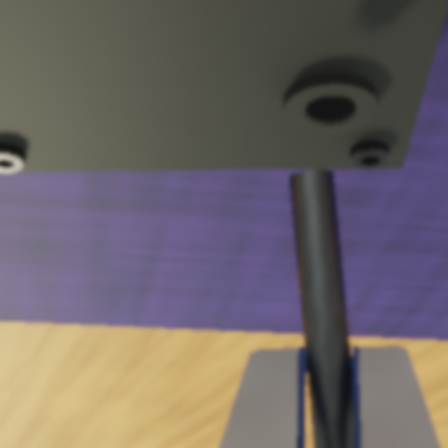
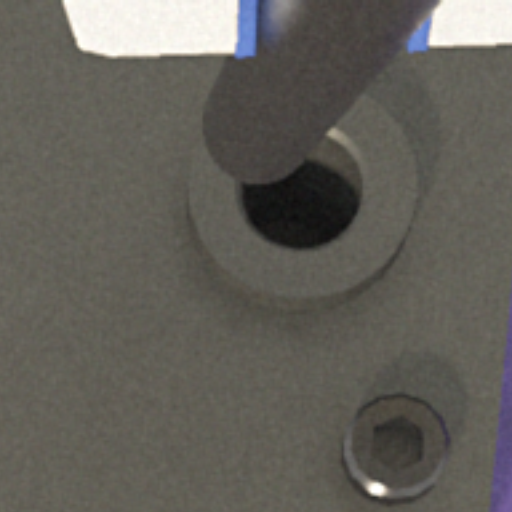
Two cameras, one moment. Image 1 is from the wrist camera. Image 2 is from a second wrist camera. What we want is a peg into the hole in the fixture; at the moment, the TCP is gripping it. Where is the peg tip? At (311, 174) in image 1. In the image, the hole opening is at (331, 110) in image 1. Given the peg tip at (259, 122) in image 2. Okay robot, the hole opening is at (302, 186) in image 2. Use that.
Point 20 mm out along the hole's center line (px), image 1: (339, 253)
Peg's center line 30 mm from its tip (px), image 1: (333, 416)

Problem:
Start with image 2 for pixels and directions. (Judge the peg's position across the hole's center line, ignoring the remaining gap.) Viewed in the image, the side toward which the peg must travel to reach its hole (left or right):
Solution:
Right

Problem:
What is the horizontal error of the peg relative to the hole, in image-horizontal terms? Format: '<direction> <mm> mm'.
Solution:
left 3 mm
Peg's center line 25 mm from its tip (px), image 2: (336, 5)
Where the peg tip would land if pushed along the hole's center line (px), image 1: (308, 115)

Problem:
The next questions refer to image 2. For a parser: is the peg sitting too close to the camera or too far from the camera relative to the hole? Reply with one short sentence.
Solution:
It is too close to the camera.

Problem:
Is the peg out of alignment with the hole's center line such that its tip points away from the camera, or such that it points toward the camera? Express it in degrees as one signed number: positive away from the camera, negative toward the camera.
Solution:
18.0

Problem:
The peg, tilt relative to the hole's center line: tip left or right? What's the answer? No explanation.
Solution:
Left

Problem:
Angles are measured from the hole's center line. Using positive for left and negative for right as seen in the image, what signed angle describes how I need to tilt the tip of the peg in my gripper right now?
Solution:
-5.4°
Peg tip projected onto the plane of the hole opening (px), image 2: (246, 203)
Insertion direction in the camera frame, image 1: [-0.04, -0.89, 0.44]
